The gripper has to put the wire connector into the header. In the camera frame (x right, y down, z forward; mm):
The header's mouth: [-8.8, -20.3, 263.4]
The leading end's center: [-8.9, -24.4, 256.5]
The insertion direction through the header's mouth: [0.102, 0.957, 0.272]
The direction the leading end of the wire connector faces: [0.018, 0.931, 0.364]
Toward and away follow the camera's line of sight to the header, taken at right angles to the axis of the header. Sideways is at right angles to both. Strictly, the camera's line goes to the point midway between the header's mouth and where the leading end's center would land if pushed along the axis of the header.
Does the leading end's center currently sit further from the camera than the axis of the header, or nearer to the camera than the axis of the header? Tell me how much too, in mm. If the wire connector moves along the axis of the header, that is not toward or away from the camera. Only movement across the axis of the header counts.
nearer, 6 mm
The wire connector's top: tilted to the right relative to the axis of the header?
yes
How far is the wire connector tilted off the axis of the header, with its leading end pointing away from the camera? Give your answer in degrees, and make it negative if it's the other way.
6
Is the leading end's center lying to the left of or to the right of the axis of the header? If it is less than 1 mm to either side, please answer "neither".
neither
